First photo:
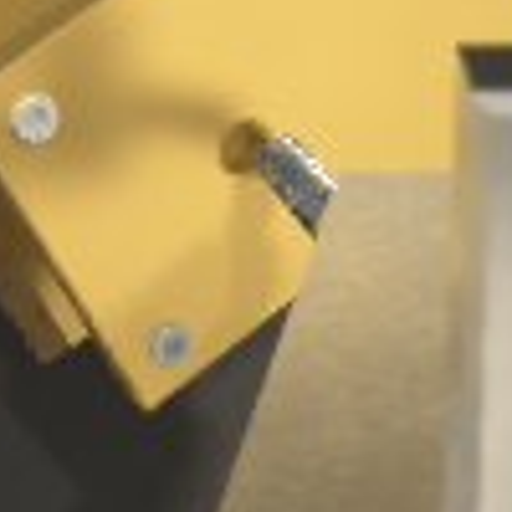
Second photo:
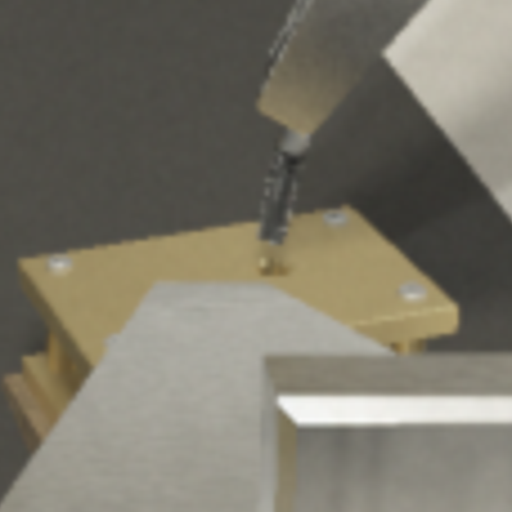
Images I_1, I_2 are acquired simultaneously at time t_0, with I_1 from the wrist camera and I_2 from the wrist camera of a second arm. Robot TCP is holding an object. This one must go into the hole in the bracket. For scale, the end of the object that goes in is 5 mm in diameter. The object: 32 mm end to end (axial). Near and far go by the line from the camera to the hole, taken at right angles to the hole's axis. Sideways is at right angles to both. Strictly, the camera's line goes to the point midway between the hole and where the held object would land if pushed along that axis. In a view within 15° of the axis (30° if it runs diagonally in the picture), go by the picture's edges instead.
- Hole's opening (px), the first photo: (246, 150)
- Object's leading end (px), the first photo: (279, 157)
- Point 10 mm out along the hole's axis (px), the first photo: (296, 180)
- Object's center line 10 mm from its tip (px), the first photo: (316, 200)
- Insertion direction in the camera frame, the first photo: [-0.49, -0.29, 0.82]
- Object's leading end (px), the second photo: (270, 240)
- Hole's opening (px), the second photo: (273, 268)
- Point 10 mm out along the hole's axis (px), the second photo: (275, 213)
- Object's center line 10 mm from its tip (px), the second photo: (282, 183)
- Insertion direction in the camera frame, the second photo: [0.02, 0.85, 0.53]
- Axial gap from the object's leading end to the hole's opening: 5 mm
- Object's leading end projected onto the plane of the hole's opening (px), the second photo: (269, 270)
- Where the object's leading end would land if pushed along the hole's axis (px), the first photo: (252, 141)

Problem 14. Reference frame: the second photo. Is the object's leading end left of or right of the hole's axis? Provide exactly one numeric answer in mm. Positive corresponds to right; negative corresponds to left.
-1

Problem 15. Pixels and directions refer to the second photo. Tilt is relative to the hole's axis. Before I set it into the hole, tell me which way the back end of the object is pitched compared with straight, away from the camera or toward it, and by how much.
Away from the camera by 5°

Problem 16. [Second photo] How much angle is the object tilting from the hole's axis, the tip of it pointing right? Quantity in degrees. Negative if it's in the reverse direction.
-10

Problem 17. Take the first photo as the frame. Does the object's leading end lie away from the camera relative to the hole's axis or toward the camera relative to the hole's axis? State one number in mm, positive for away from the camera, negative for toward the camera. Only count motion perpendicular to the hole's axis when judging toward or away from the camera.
0

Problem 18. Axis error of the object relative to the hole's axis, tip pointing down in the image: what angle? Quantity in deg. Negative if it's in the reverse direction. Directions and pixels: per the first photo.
-10

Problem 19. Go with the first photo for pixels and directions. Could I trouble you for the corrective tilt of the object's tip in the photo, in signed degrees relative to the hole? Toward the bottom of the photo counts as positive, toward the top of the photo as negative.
+10°
